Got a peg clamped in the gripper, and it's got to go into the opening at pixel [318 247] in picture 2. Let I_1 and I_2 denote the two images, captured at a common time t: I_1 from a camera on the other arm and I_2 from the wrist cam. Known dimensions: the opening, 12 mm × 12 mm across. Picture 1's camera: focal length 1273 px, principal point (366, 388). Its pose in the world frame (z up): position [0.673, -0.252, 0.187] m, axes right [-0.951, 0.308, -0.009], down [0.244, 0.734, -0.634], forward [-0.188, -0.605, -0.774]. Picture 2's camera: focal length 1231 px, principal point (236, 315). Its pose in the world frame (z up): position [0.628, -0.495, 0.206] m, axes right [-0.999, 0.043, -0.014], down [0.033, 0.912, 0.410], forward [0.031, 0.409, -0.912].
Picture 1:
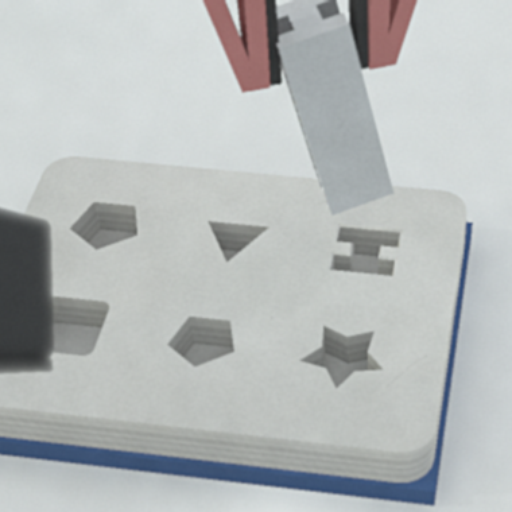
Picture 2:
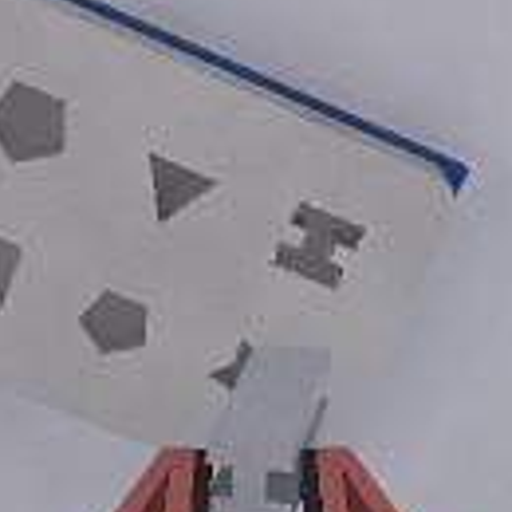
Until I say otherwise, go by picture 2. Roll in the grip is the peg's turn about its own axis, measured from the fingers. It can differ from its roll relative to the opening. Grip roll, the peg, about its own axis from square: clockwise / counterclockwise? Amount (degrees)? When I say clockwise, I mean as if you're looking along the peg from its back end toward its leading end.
0 degrees

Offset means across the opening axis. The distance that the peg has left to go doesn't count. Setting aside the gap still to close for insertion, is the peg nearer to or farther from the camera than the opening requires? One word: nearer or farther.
farther

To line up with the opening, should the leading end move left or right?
Right

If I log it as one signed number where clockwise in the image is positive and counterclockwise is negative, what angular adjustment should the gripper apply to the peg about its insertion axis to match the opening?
24°

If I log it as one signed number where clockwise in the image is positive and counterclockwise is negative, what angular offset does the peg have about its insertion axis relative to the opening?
-24°

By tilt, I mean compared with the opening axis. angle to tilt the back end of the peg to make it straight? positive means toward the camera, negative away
-5°

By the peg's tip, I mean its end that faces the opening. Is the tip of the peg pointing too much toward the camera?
No

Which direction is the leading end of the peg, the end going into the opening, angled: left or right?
right

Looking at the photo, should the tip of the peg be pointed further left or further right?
It should be pointed further left.
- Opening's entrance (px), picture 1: (365, 249)
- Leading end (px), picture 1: (354, 184)
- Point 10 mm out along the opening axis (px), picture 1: (365, 211)
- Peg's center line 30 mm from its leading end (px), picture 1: (311, 38)
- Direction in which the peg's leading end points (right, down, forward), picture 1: [0.21, 0.63, 0.75]
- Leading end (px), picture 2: (293, 380)
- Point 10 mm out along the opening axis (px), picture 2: (321, 269)
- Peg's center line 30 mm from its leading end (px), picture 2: (254, 470)
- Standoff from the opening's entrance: 27 mm
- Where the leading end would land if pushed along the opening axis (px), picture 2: (288, 307)
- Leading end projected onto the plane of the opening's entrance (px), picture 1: (356, 294)
